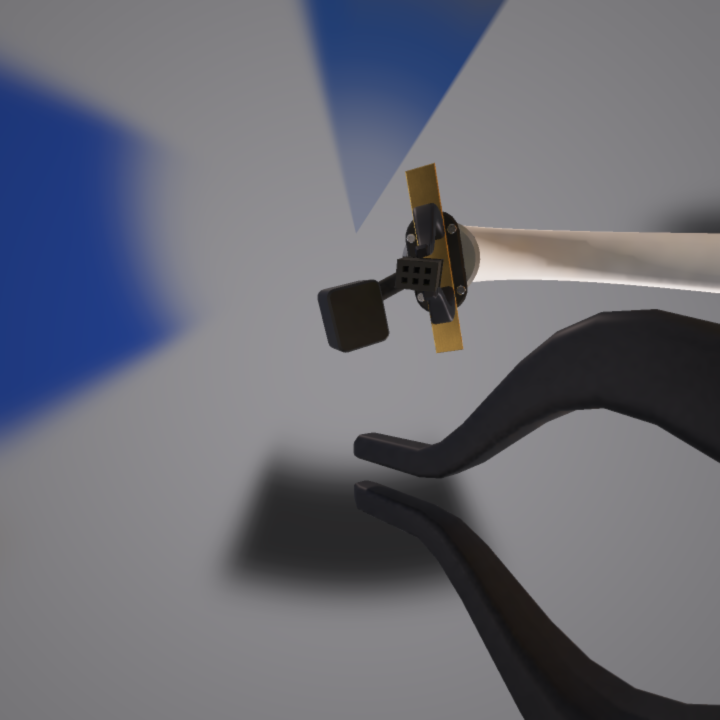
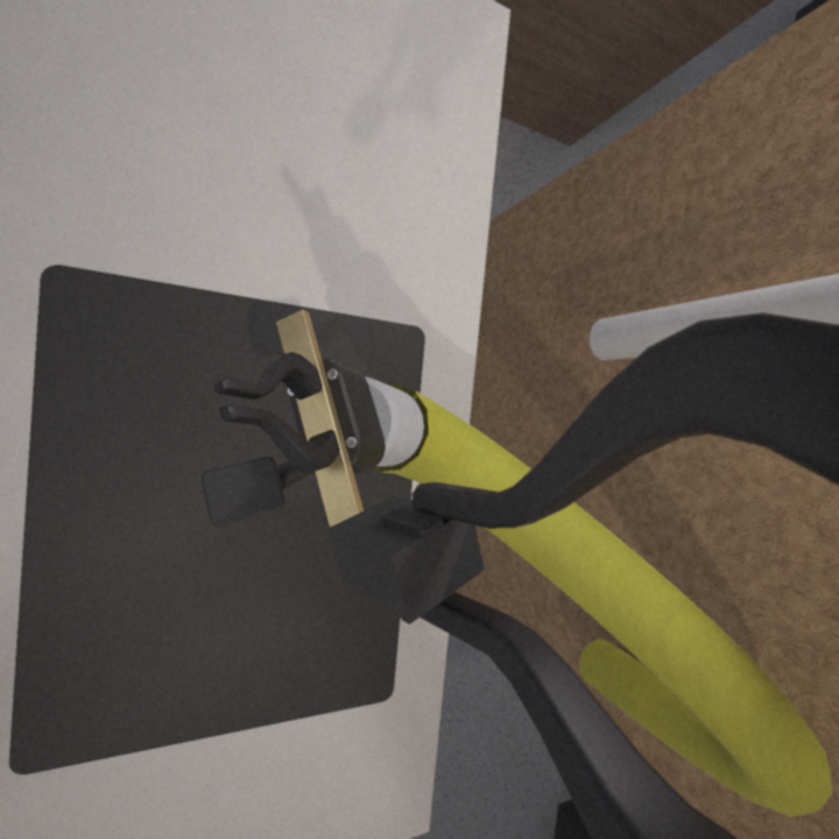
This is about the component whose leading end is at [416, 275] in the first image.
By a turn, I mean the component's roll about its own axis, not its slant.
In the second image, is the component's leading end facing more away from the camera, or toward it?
Away

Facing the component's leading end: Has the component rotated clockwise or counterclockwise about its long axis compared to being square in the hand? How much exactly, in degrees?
16° clockwise
